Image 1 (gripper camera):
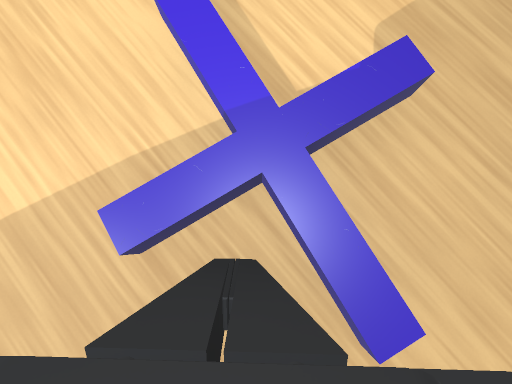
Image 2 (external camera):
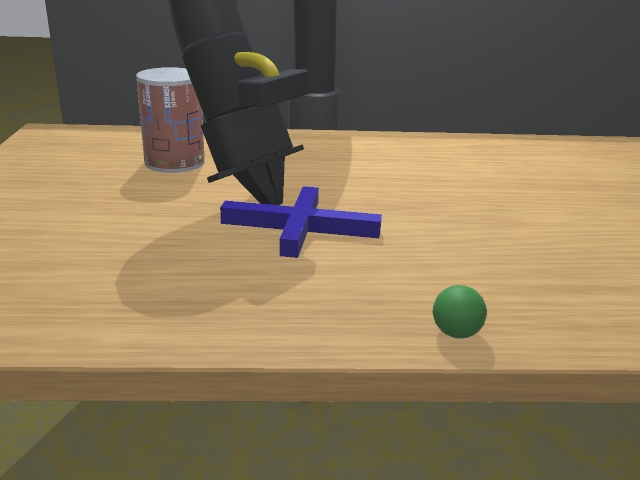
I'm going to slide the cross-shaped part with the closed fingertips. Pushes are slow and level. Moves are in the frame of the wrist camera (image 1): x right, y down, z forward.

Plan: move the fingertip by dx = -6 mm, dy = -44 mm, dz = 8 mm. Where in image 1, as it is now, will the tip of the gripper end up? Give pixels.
(221, 157)

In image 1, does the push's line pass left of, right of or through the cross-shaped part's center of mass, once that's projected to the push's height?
Left of it

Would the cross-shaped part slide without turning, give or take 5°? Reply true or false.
false

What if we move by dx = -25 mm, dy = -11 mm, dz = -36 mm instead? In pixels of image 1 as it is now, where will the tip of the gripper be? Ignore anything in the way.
(130, 266)

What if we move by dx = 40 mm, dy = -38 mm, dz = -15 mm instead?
(355, 167)

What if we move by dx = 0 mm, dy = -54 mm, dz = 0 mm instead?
(235, 129)
